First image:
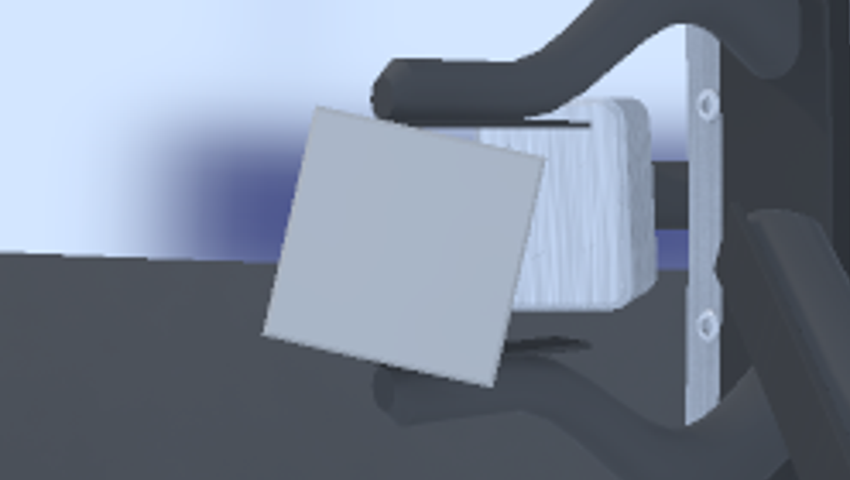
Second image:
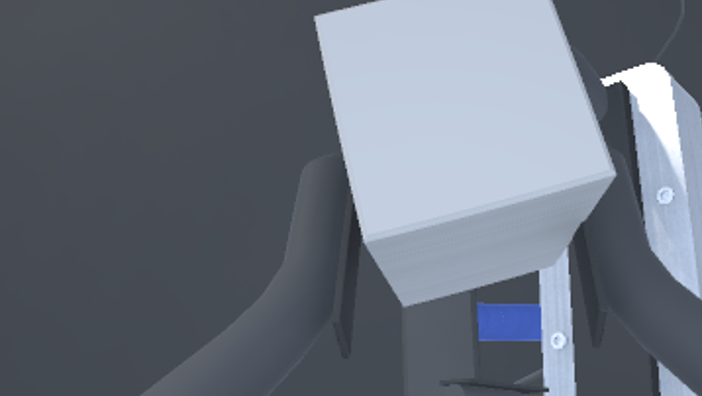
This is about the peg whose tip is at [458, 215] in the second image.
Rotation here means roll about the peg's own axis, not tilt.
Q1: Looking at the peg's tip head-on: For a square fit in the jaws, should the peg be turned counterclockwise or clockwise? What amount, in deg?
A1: 13° counterclockwise
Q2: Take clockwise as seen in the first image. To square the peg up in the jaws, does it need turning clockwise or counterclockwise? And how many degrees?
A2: 13° counterclockwise
